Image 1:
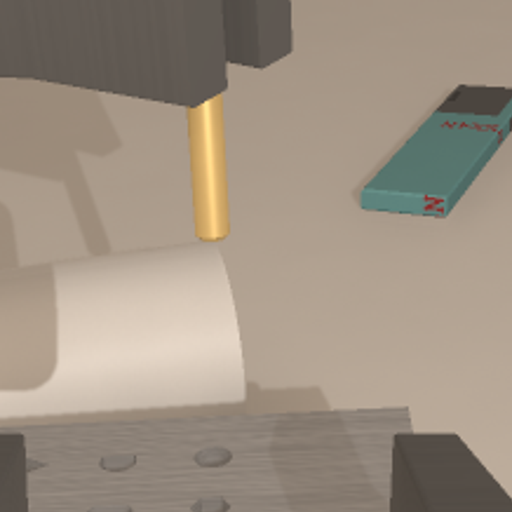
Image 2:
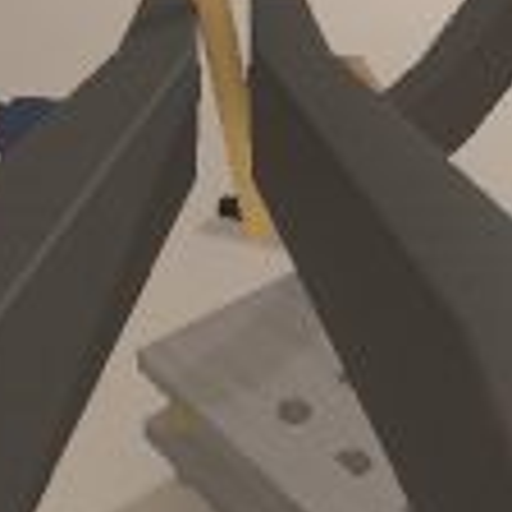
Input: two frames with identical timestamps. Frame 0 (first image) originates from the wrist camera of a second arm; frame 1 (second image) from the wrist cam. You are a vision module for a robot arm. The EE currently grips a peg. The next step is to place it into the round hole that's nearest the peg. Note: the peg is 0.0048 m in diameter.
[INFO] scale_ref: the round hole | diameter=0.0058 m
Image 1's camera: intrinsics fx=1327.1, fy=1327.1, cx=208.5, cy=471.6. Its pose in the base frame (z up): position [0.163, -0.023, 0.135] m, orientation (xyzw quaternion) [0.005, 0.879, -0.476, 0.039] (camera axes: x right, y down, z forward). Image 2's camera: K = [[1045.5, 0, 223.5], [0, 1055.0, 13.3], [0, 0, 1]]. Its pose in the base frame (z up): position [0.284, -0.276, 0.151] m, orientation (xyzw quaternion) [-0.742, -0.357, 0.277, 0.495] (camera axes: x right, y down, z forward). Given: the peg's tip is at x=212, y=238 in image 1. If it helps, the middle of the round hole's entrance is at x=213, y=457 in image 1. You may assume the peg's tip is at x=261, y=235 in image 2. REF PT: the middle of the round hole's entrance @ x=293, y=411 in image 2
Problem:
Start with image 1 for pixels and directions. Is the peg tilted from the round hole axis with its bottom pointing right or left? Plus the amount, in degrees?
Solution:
Left, 1°
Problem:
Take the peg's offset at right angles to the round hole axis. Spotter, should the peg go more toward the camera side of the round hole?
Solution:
Yes
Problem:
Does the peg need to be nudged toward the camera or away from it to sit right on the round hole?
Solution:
Toward it
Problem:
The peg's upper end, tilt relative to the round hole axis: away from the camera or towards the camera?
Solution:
Away
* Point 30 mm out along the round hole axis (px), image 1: x=197, y=273
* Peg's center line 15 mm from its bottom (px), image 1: x=206, y=128
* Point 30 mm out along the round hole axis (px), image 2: x=287, y=255
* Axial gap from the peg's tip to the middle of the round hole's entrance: 33.7 mm
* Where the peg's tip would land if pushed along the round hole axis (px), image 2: x=270, y=411
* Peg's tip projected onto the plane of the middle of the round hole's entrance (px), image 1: x=229, y=445
